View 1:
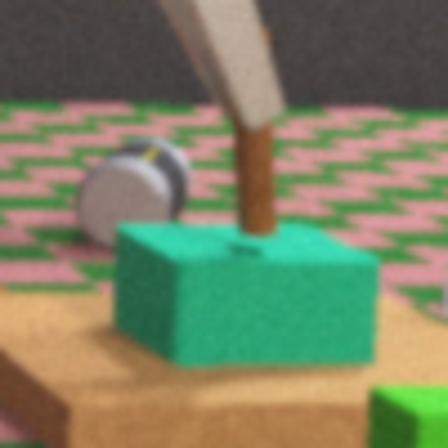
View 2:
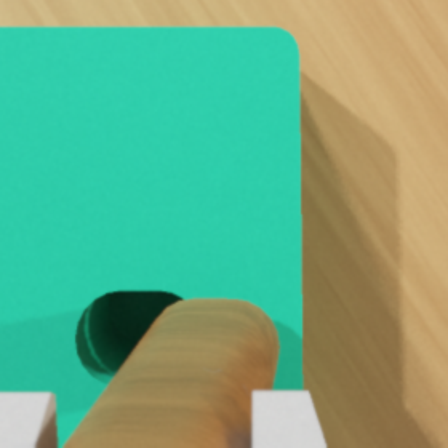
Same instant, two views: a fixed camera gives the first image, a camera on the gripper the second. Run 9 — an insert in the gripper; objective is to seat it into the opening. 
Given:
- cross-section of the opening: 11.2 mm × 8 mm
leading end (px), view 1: (256, 233)
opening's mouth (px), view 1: (244, 249)
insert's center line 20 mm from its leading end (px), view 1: (252, 142)
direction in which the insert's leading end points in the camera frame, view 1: [0.04, 1.00, -0.01]
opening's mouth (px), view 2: (138, 337)
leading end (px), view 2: (214, 346)
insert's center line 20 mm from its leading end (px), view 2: (178, 426)
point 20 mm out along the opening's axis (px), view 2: (106, 387)
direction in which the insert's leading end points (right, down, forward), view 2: [0.07, 0.11, 0.99]
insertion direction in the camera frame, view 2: [0.00, 0.18, 0.98]
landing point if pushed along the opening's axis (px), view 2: (216, 336)
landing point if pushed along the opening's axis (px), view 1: (255, 255)
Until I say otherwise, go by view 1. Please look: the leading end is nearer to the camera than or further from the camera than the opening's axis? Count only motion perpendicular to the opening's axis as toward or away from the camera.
nearer
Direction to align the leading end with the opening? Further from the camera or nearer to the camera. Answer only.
further
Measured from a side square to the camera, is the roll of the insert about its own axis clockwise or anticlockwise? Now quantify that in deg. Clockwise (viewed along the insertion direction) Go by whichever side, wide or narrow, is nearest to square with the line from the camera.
Unclear from this view: probably between 1° clockwise and 41° anticlockwise. I'd look again from closer, or from another side.
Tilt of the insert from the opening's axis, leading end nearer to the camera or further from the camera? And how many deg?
nearer, 2°
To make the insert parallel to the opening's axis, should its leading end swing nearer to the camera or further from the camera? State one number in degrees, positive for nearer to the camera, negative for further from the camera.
-2
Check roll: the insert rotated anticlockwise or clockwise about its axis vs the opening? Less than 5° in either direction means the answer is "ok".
ok
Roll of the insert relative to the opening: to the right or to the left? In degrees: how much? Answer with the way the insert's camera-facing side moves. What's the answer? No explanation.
0°
